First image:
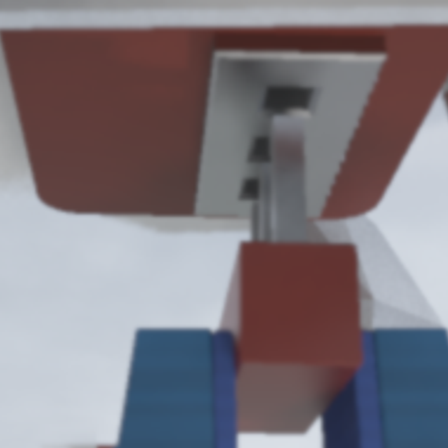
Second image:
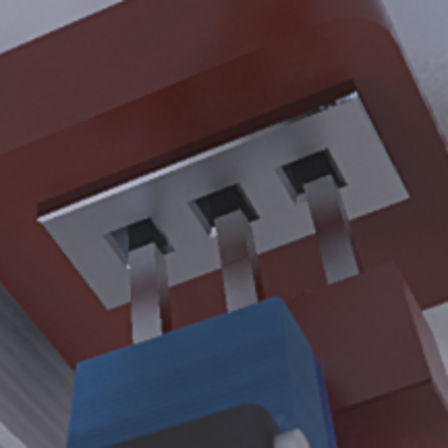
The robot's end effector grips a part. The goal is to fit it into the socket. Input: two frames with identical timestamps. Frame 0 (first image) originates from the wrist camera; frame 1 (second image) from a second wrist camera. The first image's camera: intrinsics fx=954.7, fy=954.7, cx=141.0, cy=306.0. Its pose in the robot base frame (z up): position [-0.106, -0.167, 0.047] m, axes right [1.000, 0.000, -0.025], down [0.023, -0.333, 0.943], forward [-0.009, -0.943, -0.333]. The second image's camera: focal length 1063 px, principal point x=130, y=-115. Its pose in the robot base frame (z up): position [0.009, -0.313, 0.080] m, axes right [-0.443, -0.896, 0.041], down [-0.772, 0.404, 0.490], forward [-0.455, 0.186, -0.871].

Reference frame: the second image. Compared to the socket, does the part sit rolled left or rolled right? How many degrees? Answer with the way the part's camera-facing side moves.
0°
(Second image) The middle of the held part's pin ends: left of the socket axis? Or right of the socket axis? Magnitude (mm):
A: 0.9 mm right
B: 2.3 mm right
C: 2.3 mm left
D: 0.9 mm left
A
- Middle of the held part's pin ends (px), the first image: x=273, y=168
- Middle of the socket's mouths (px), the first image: x=275, y=150
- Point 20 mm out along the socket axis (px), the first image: x=278, y=288
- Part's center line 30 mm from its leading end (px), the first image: x=277, y=384
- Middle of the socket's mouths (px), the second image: x=224, y=210
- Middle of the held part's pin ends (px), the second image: x=233, y=223
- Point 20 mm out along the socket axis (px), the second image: x=245, y=347
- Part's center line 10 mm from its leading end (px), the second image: x=244, y=289
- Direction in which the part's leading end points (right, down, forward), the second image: [-0.05, -0.49, 0.87]
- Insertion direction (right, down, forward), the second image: [-0.04, -0.49, 0.87]
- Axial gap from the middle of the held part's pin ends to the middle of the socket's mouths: 2.4 mm
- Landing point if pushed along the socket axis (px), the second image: x=230, y=208
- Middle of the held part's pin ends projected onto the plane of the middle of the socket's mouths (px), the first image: x=273, y=153
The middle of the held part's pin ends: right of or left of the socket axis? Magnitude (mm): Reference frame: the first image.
Left, 0.3 mm
